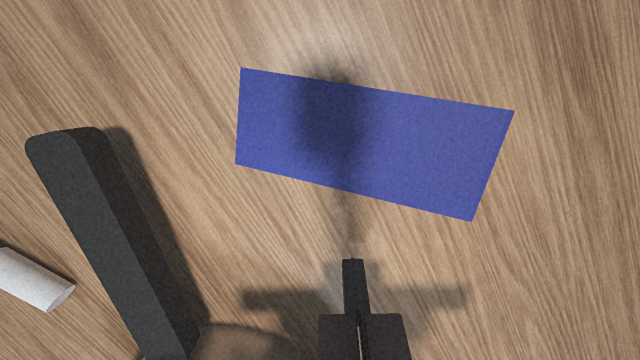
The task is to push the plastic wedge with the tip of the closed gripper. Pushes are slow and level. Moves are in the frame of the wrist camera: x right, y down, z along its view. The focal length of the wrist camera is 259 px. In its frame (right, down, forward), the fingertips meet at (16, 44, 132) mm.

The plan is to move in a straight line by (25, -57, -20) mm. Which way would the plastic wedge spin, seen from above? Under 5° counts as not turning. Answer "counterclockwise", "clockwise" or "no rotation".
counterclockwise

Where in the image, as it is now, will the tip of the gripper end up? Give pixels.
(414, 149)

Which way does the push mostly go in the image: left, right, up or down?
up

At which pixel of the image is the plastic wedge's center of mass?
(382, 144)

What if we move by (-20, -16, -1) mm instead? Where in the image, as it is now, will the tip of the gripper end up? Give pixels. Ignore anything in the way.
(311, 235)
